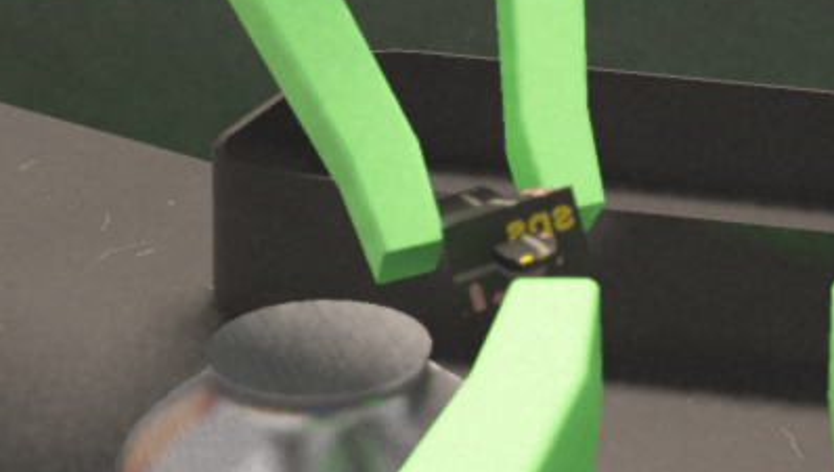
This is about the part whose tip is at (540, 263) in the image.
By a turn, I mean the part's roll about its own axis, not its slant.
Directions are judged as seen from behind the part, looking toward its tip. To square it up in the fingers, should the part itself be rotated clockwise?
no
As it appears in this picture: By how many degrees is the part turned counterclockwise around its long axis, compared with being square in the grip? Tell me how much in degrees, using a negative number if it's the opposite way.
5
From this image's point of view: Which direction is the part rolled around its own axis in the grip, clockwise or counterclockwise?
counterclockwise
